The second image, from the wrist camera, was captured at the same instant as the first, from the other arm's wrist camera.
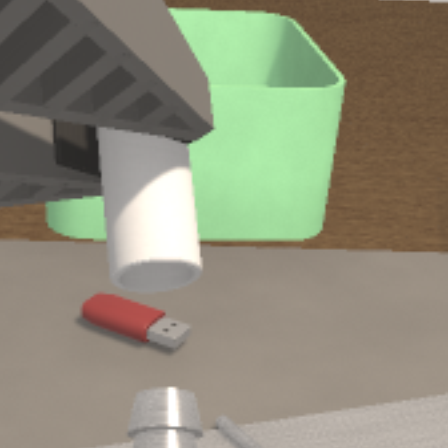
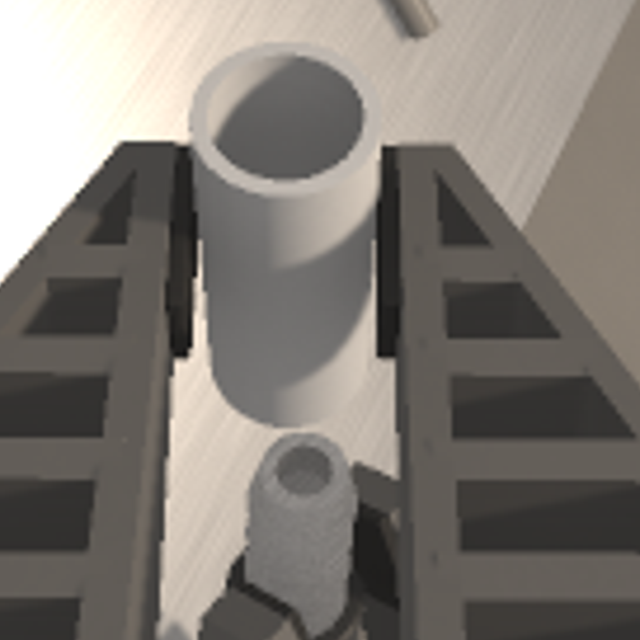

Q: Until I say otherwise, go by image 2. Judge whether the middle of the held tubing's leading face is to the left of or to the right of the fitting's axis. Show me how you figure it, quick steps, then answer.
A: Leading end at (289, 356), fitting at (304, 470)
Gap along the axis ≈ 20.3 mm
Pushed straight on, it lands at (282, 470)
Its miss has a component of 22.4 px to the left
Scale that way ≈ 9.79 px/mm
Offset = 22.4 / 9.79 = 2.3 mm
Answer: Left
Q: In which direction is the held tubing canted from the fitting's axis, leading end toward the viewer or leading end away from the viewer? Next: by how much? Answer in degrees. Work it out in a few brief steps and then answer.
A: If it were straight, the held tubing would be seen about 34° from end-on
It's seen about 29° from end-on
Its rear end leans 34 - 29 = 5° toward the viewer, so its leading end points away from the viewer
Answer: Away, 5 degrees
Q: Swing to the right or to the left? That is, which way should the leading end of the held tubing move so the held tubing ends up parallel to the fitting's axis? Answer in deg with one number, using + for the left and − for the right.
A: +2
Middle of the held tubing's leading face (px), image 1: (156, 277)
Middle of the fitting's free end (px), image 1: (165, 396)
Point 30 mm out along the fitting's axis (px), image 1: (166, 217)
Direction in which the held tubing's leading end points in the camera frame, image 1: [0.10, 0.97, -0.22]
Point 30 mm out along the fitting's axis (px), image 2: (318, 294)
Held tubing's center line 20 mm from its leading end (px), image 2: (287, 240)
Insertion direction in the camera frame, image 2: [-0.07, 0.72, 0.69]
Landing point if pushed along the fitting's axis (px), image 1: (155, 398)
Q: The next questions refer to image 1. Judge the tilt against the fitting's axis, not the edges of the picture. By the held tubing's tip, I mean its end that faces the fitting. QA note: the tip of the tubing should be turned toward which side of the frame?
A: Left
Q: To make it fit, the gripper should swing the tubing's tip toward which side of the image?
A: Left
